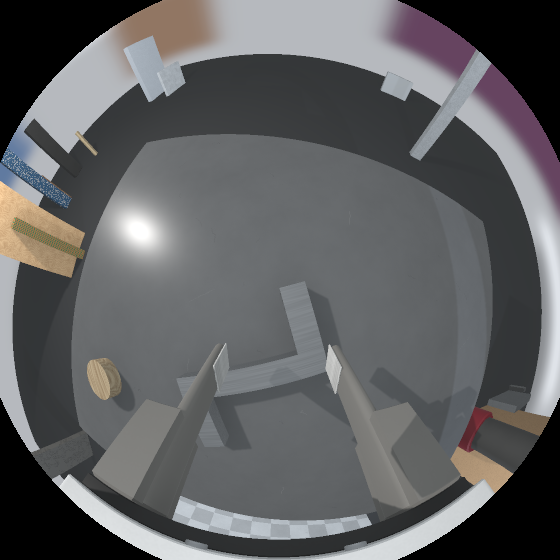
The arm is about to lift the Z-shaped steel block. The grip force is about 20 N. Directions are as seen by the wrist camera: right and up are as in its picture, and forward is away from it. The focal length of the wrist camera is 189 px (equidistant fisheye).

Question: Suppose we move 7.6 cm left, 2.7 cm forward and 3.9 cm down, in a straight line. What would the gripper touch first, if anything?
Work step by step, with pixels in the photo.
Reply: Path of the gripper's tip: (277, 358) to (196, 378)
Height above the table: 5.3 cm to 1.8 cm
After 7.3 cm, a finger hits the Z-shaped steel block at (246, 389).
Answer: The Z-shaped steel block

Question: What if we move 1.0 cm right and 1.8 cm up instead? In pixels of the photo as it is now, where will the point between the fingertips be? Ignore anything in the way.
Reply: (292, 333)

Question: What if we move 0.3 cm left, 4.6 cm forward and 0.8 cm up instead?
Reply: (274, 330)
